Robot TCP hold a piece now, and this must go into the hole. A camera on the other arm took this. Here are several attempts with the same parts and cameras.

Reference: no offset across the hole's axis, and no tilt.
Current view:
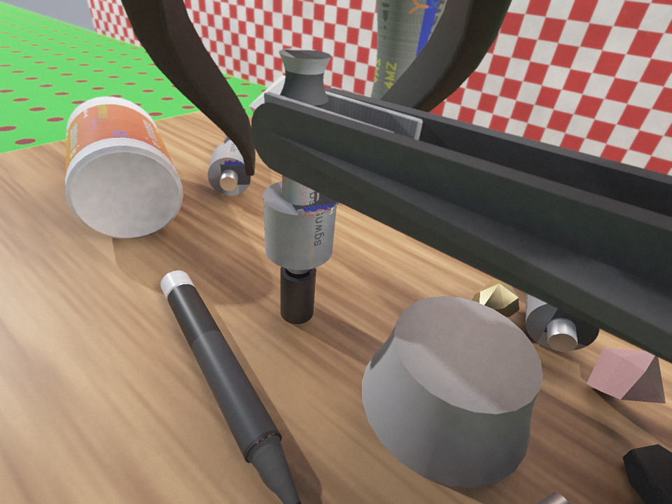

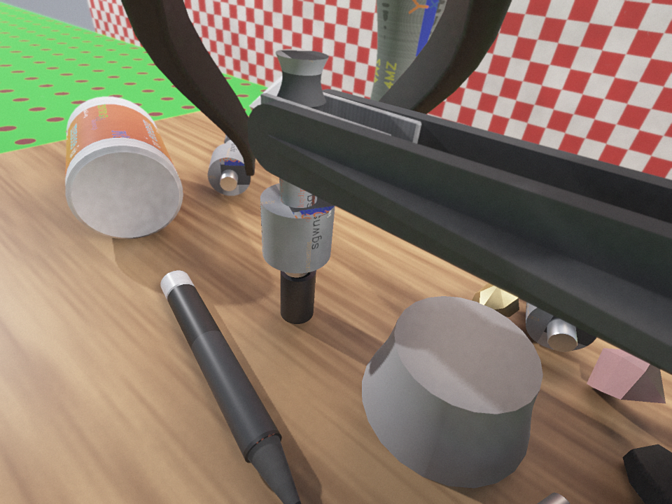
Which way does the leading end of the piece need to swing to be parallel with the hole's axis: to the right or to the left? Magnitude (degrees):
0°
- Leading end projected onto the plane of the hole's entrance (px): (296, 273)
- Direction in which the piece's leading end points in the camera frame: [-0.08, 0.80, 0.60]

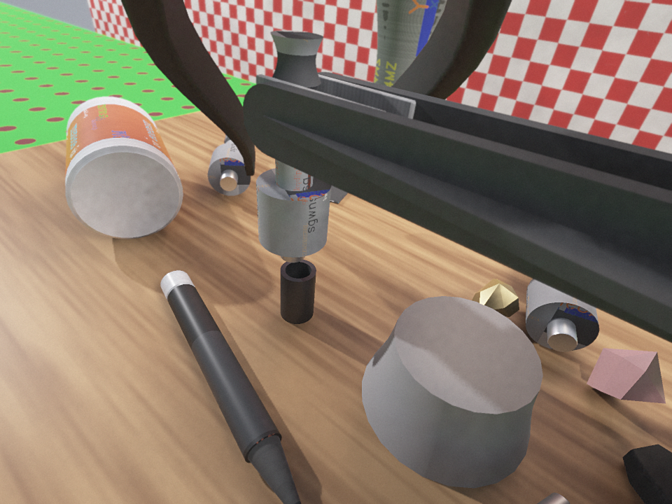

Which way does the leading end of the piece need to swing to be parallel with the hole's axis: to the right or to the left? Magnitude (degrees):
0°
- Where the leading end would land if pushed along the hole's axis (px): (292, 267)
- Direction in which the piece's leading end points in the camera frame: [-0.08, 0.80, 0.60]

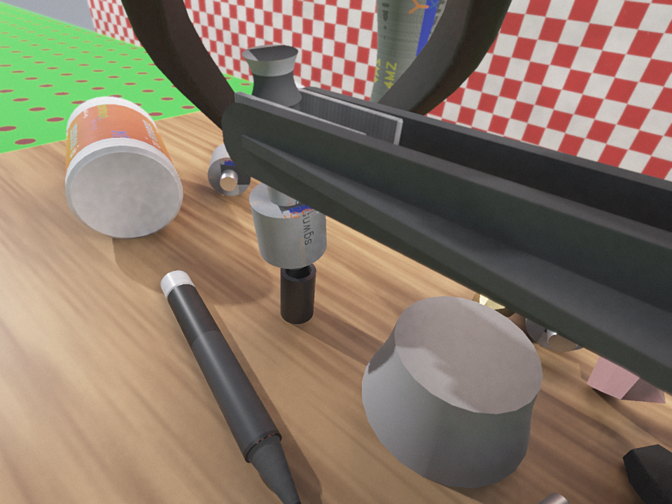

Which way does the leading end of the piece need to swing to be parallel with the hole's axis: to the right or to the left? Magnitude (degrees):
Left, 6°
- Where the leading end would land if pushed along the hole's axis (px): (295, 267)
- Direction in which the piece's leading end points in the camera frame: [0.01, 0.73, 0.68]

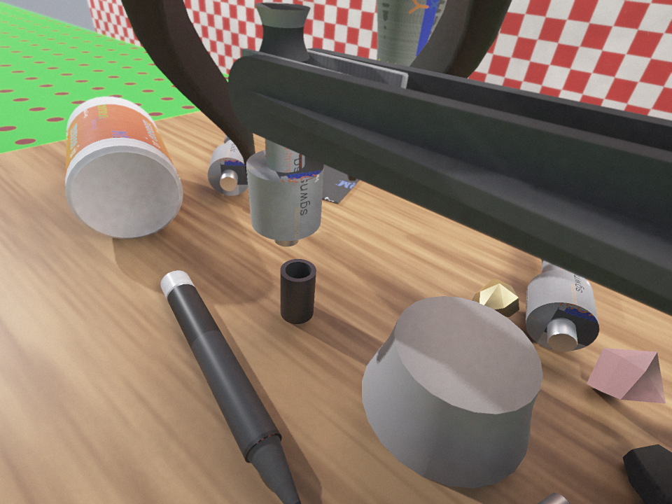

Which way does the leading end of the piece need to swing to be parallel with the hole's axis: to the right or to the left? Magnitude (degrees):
Left, 1°
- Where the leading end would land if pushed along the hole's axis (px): (286, 264)
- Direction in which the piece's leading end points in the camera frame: [-0.07, 0.78, 0.62]

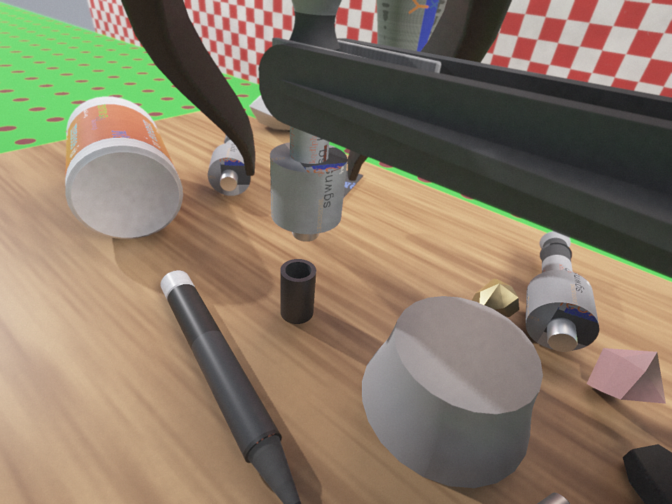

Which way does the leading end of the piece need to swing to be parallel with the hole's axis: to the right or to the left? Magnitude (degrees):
0°
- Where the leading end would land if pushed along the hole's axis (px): (304, 266)
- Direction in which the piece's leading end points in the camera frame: [-0.08, 0.80, 0.60]
